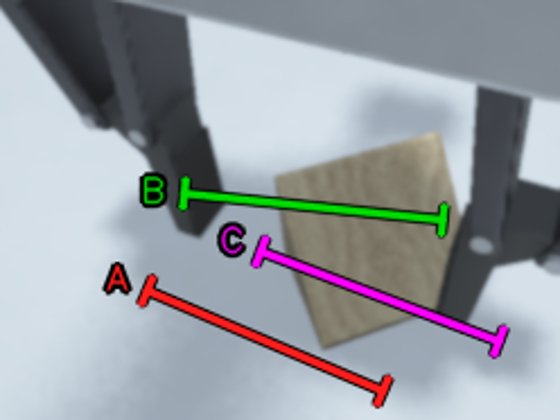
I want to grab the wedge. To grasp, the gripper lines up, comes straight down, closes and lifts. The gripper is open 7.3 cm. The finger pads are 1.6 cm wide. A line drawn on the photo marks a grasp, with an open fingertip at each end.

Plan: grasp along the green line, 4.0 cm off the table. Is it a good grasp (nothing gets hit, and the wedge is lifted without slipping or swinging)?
No.
